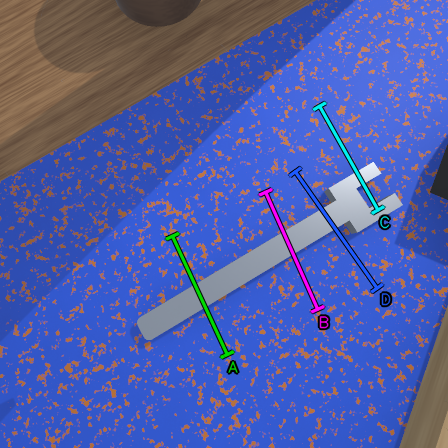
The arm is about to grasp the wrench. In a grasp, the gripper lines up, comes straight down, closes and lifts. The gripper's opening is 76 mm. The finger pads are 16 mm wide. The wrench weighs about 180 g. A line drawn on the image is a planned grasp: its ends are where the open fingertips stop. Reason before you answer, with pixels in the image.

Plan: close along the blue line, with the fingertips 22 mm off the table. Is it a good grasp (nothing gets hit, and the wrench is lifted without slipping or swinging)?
Open fingertips: [295, 171] and [377, 288]
Way in: clear.
Between the pads: nothing. They close 14 mm short of it.
Answer: No.
